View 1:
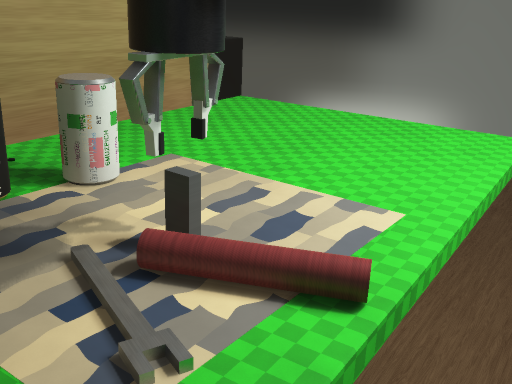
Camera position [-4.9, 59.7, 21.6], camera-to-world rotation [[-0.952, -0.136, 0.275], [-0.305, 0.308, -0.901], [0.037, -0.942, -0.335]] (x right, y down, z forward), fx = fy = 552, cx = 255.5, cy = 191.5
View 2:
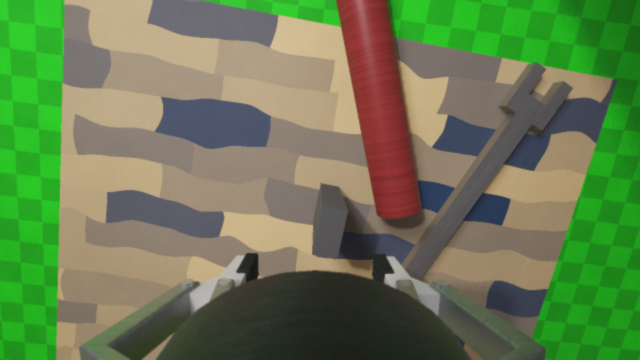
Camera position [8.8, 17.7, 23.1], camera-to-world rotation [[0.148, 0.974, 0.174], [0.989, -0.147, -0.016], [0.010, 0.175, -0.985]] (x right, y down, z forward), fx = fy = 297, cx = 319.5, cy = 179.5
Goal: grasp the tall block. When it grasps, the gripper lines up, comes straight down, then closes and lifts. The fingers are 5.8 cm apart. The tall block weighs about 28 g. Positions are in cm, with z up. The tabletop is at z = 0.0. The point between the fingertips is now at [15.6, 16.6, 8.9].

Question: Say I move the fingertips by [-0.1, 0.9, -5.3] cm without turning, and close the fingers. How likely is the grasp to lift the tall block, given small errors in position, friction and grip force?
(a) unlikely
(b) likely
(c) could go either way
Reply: b

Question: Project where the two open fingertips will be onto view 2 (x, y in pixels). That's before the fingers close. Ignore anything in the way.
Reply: [285, 225] and [370, 225]

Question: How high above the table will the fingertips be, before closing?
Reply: 3.6 cm

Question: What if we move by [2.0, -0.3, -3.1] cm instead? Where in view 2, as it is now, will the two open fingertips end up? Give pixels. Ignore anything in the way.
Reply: [268, 271] and [361, 272]

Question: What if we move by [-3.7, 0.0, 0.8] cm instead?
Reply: [240, 199] and [366, 200]

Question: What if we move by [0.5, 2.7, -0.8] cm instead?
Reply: [311, 258] and [419, 259]

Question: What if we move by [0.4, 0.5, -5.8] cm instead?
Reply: [283, 230] and [365, 231]
